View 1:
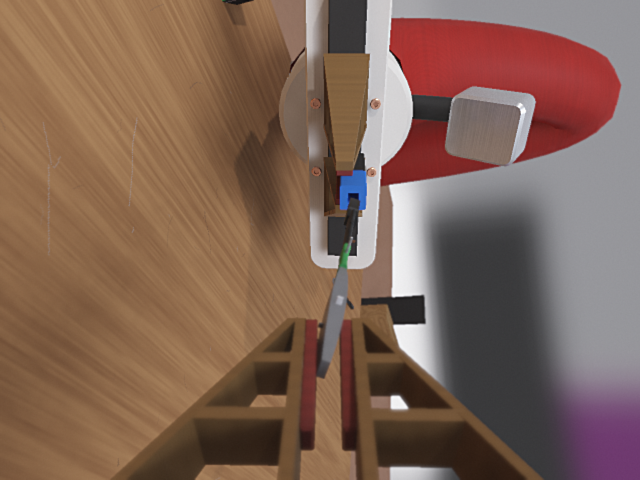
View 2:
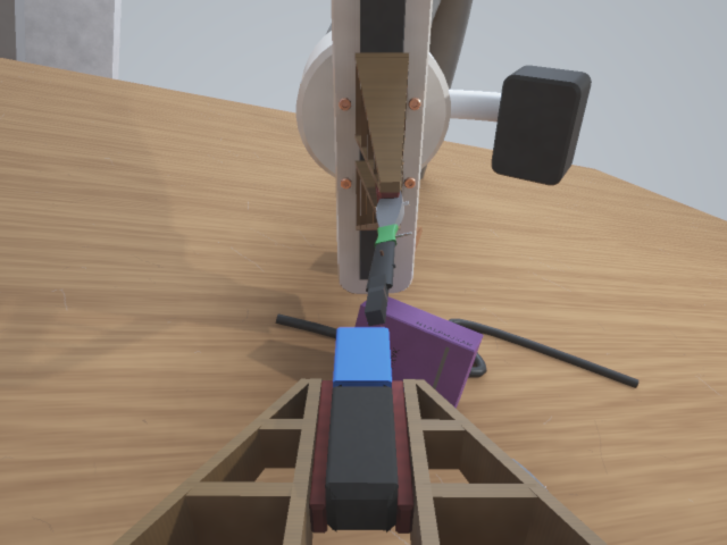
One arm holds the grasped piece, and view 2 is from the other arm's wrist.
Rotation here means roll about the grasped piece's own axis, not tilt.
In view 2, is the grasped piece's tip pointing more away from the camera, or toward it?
toward
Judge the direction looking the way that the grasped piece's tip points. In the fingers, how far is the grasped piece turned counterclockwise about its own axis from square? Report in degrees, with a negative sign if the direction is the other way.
-16
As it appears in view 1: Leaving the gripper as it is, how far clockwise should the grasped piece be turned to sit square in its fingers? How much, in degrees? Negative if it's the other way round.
-16
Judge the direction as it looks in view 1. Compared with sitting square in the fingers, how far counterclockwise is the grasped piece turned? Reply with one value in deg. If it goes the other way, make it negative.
-16
